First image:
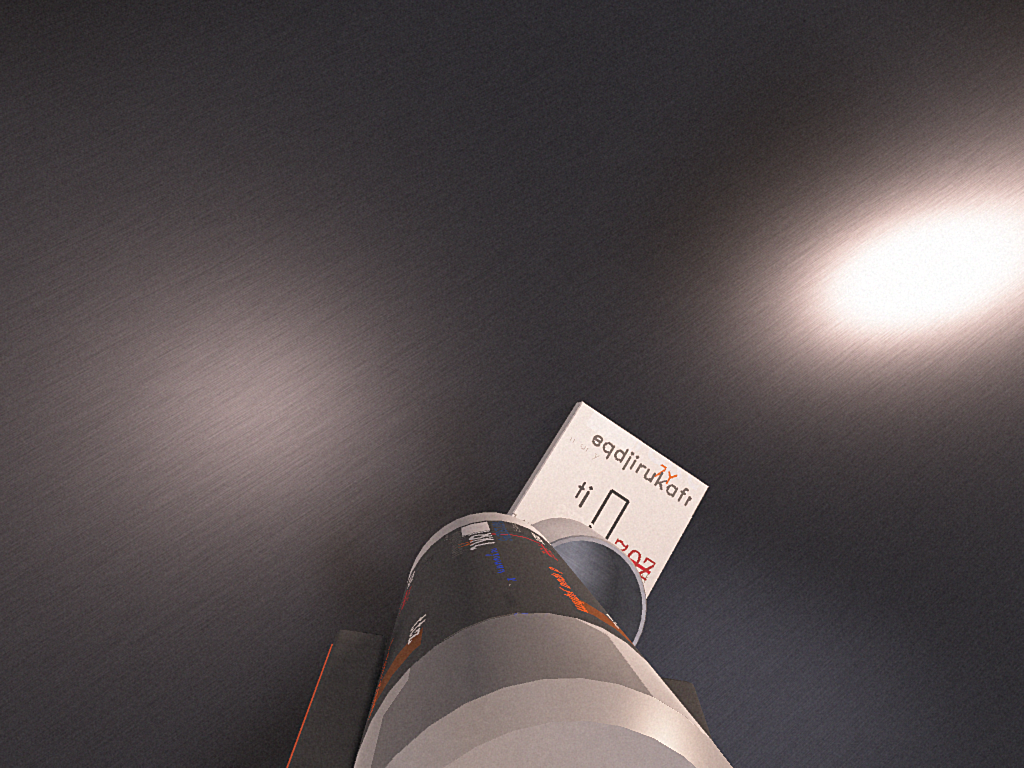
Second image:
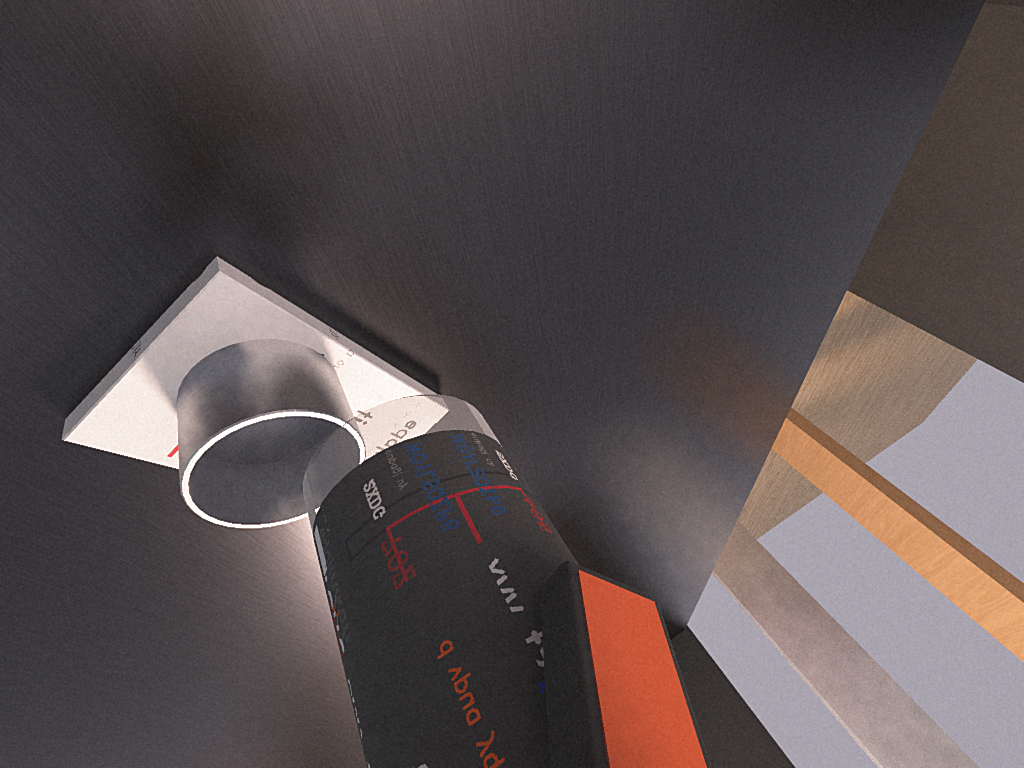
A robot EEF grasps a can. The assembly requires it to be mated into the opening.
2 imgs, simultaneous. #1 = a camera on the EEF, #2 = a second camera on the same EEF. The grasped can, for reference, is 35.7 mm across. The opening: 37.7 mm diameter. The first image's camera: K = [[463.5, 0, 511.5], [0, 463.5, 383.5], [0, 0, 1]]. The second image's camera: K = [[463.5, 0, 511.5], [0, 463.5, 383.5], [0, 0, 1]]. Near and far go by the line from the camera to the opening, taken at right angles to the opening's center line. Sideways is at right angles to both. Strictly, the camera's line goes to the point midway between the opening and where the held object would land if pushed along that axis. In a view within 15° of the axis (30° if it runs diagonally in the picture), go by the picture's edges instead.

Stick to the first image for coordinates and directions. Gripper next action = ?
Move the can 19 mm right and 27 mm away from the camera. Then slide it straight in.
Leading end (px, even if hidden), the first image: [486, 590]
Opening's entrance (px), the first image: [580, 607]
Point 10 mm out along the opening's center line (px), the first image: [590, 621]
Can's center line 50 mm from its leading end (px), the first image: [515, 732]
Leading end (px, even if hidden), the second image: [400, 459]
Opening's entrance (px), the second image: [282, 473]
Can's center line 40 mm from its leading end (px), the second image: [490, 665]
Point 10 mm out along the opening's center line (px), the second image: [289, 505]
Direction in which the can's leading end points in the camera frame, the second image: [-0.47, -0.62, 0.63]
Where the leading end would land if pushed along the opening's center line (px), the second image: [362, 376]
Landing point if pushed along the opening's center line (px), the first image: [479, 559]

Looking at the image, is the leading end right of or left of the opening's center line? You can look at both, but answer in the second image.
Right

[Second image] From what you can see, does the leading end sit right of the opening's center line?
Yes
